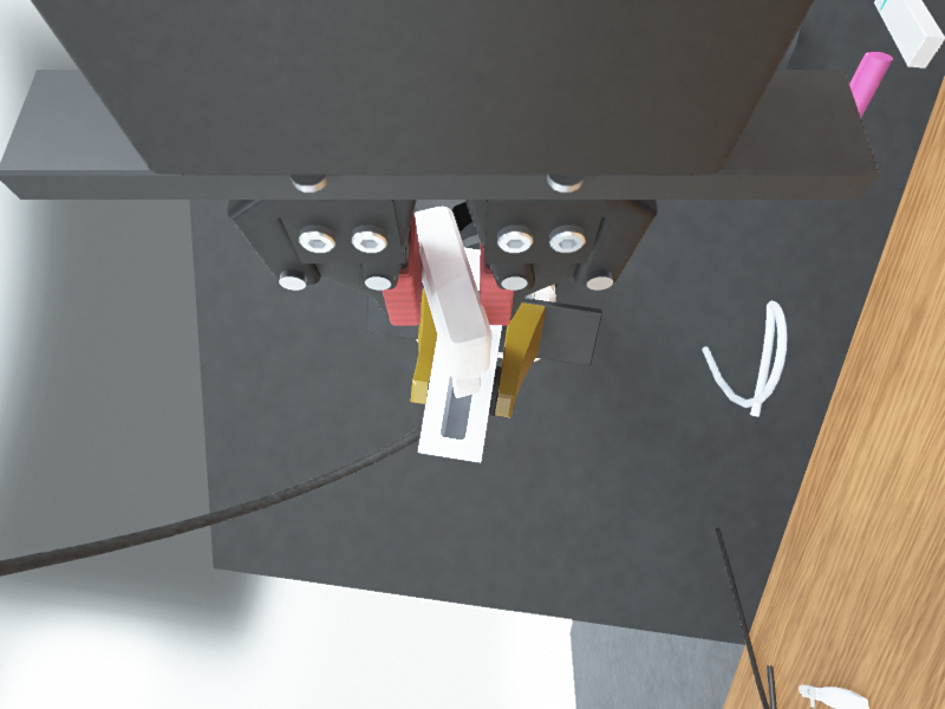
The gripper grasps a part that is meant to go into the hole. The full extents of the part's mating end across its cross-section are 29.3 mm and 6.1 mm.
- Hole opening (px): [461, 383]
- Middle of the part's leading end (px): [454, 348]
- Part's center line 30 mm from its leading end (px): [450, 288]
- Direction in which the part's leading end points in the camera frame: [0.00, 0.40, 0.91]
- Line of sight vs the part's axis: 25 deg
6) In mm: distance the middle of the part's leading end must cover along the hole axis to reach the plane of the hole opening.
Can't tell exactly from nearly end-on: probably 0 to 16 mm. A side view would settle it.
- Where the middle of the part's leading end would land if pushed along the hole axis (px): [456, 355]
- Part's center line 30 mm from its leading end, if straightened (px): [447, 324]
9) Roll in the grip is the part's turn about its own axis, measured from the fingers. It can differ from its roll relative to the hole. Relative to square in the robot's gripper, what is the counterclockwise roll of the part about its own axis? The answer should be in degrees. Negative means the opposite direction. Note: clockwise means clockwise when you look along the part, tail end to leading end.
16
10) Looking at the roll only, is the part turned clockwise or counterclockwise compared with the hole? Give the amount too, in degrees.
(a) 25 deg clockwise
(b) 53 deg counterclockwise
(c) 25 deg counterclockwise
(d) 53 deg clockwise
c
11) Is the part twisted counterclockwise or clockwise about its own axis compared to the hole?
Counterclockwise
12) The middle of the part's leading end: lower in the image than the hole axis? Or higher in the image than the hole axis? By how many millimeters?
Higher, 7.6 mm
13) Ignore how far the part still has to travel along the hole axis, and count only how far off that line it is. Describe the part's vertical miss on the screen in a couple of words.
Too far up
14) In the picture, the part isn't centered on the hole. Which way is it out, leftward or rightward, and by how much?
Leftward, 1.3 mm
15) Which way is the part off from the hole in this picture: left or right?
left
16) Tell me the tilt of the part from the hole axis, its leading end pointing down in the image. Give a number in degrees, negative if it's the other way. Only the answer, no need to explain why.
15
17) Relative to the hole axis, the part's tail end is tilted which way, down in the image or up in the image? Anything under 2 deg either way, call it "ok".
Up
